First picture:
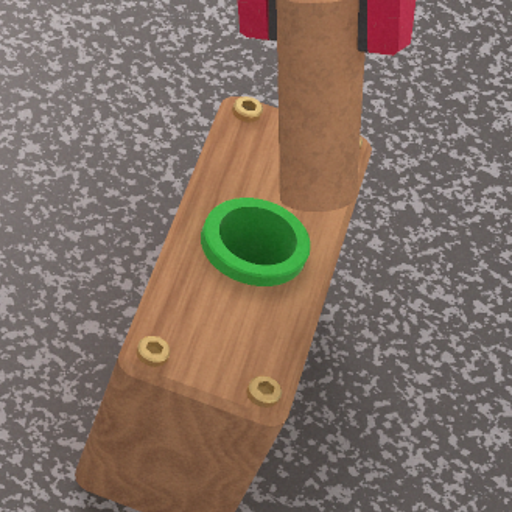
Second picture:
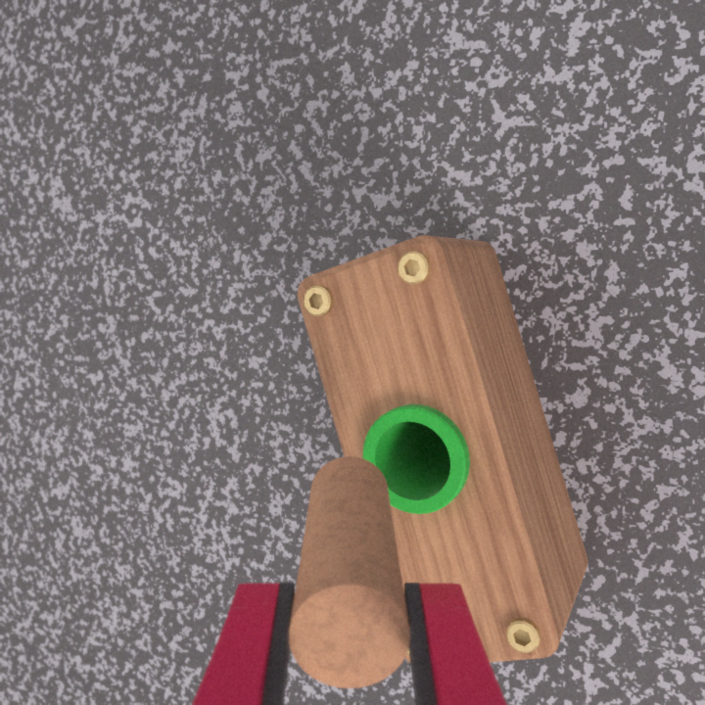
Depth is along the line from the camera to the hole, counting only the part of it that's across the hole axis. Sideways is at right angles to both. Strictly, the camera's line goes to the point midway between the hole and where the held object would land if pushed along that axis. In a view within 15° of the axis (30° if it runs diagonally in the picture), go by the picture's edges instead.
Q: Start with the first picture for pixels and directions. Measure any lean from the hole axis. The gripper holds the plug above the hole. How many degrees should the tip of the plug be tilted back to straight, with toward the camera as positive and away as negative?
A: -16°
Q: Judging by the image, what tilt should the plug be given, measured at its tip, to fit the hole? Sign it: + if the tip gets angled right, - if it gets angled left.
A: -21°
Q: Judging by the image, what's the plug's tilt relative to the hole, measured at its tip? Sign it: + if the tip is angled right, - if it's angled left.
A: 21°
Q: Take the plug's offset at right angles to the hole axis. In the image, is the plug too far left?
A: No
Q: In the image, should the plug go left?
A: Yes
